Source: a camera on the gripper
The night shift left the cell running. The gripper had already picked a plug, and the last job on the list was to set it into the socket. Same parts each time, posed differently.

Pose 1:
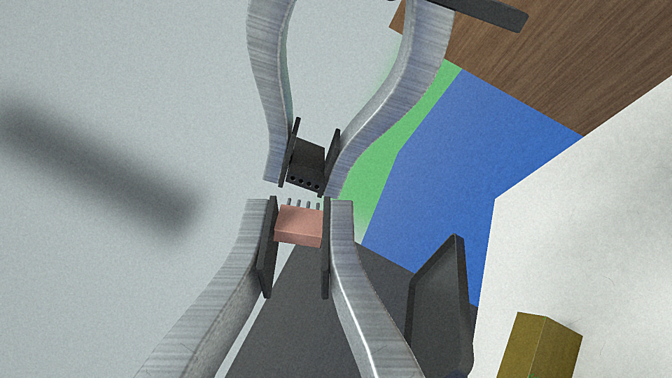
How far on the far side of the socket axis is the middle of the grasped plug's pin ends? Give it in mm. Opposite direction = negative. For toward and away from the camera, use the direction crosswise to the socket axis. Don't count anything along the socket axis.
-2
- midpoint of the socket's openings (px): [304, 182]
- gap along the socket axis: 18 mm

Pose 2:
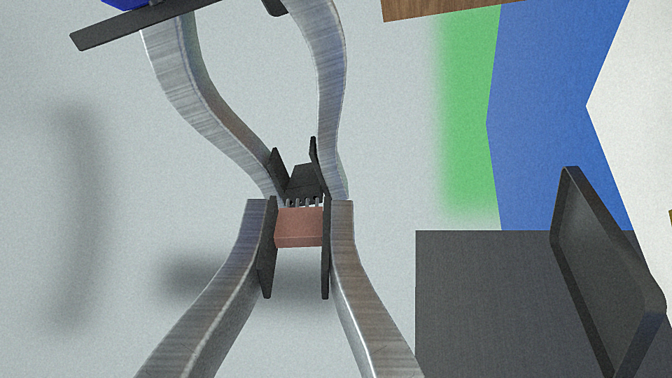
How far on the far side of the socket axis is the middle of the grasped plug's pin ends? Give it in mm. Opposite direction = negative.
-7
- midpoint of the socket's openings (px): [302, 200]
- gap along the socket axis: 13 mm

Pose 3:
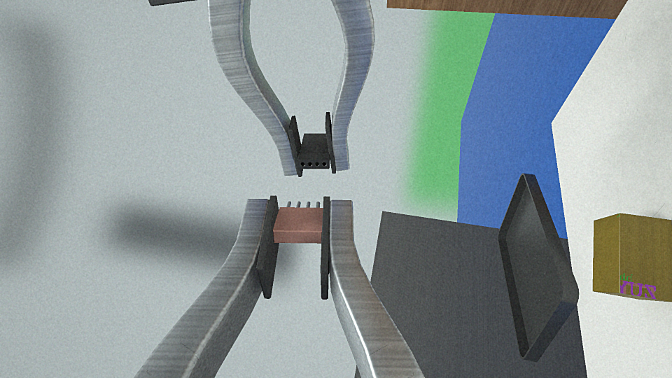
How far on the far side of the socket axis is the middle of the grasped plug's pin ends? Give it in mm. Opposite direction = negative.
-5
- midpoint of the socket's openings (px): [313, 164]
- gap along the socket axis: 47 mm

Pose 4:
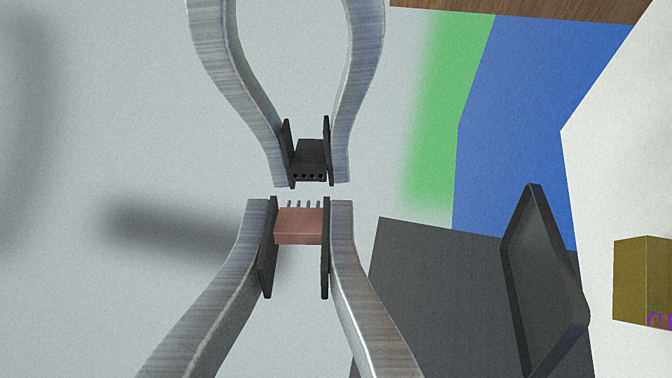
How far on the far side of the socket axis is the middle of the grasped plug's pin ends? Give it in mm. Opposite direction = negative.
0
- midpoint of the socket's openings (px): [308, 176]
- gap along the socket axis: 21 mm

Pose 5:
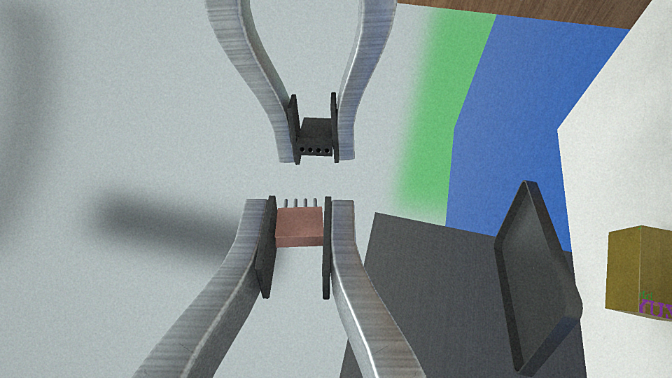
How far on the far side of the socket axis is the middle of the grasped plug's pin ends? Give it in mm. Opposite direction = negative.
9
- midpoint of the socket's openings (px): [314, 150]
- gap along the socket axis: 28 mm

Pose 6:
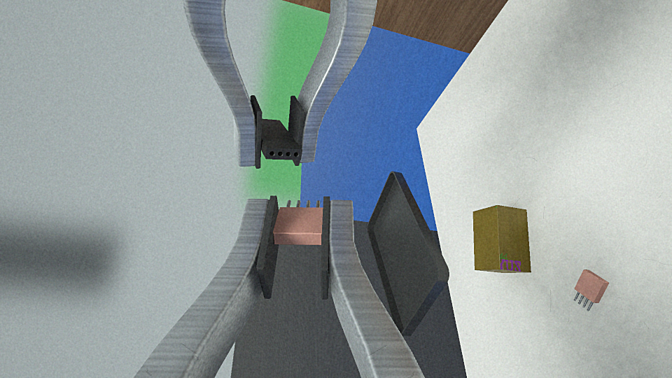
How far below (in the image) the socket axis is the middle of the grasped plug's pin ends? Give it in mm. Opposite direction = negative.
6
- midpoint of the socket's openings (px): [284, 154]
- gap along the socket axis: 29 mm

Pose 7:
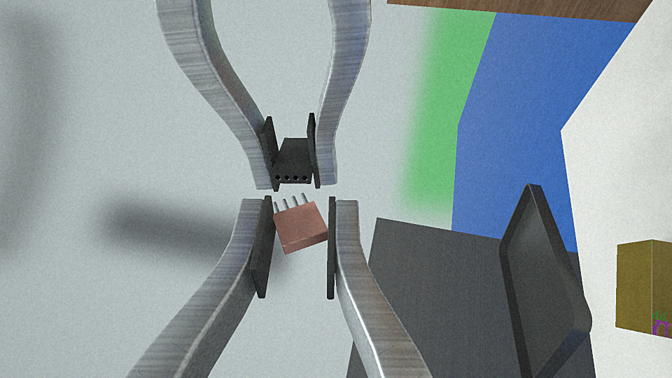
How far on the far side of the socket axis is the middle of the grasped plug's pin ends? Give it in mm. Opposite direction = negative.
2
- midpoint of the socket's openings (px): [291, 177]
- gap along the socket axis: 13 mm
